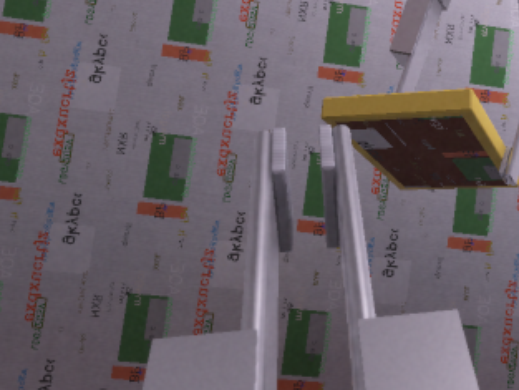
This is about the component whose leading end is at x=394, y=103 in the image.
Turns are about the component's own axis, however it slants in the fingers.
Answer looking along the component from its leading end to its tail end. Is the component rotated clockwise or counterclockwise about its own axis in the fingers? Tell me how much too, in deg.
counterclockwise, 15°
